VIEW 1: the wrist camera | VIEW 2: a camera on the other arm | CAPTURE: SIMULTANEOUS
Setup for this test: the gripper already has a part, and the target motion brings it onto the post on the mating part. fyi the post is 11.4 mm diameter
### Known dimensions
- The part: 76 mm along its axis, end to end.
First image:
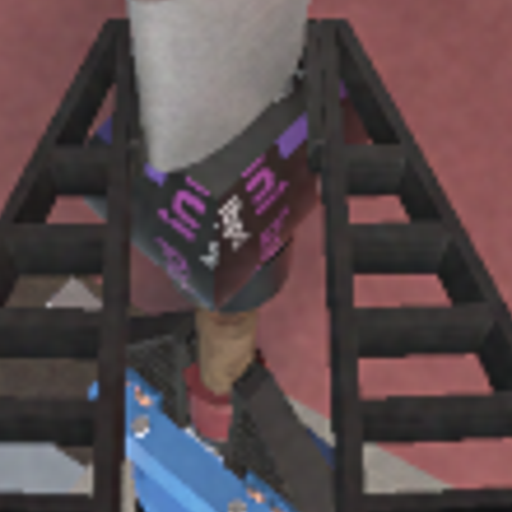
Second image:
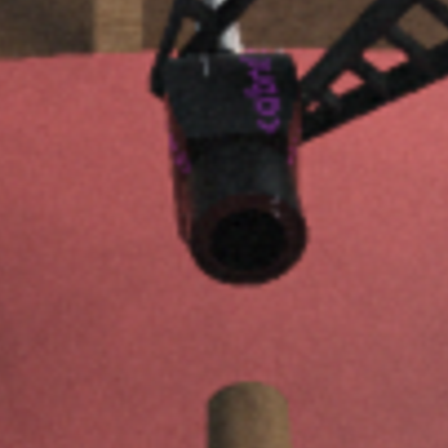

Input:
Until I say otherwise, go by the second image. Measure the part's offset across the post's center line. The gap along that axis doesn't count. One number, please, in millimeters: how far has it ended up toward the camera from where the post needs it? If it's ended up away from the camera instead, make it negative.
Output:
+1.8 mm

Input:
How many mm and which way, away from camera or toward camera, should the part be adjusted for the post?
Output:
1.8 mm away from the camera.

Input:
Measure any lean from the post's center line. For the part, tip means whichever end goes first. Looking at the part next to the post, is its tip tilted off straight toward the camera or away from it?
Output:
Its tip is tilted off toward the camera.

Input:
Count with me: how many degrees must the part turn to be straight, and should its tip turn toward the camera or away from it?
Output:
3 degrees, away from the camera.

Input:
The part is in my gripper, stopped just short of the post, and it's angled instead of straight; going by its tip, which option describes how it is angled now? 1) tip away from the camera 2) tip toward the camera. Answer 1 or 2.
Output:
2

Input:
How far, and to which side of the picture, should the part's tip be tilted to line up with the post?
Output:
3° to the left

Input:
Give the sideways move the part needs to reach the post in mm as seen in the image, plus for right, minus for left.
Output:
-1.6 mm

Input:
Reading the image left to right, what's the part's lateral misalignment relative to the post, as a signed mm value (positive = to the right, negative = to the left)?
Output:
+1.6 mm

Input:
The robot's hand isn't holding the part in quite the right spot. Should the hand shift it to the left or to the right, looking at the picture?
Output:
It should shift it to the left.
